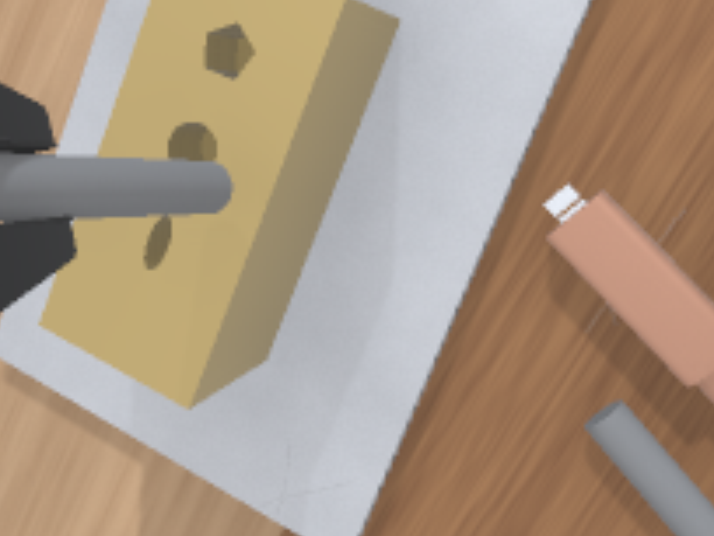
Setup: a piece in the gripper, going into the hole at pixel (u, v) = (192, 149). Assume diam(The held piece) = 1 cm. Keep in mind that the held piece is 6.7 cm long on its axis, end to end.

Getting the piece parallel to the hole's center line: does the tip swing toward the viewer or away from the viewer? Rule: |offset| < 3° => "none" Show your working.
Tip at (210, 187)
50 mm back along its center line: (26, 187)
If it were straight, that would be at (73, 207)
The difference has a component of 48.1 px away from the viewer
At about 5.78 px/mm, that's 48.1 / 5.78 = 8.3 mm
Its tail end leans asin(8.3 / 50) = 10° that way, so its tip points toward the viewer
Final answer: away
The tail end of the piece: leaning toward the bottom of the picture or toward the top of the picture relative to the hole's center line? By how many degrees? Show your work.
Tip at (210, 187)
50 mm back along its center line: (26, 187)
If it were straight, that would be at (73, 207)
The difference has a component of 24.0 px toward the top of the picture
At about 6.81 px/mm, that's 24.0 / 6.81 = 3.5 mm
Its tail end leans asin(3.5 / 50) = 4° that way, so its tip points toward the bottom of the picture
Final answer: up, 4°
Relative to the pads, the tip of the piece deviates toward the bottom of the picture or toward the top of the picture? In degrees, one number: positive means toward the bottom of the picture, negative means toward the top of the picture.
4
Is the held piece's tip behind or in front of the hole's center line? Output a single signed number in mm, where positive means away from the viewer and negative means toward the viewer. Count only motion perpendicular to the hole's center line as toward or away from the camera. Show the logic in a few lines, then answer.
Tip at (210, 187), hole at (192, 149)
Gap along the axis ≈ 9.3 mm
Pushed straight in, it lands at (228, 184)
Its miss has a component of 32.6 px toward the viewer
Scale that way ≈ 4.57 px/mm
Offset = 32.6 / 4.57 = 7.1 mm
Final answer: -7.1
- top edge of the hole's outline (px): (189, 121)
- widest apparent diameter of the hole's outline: 55 px
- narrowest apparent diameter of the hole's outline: 49 px
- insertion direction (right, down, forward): [0.42, -0.03, 0.91]
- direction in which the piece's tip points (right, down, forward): [0.57, 0.02, 0.82]
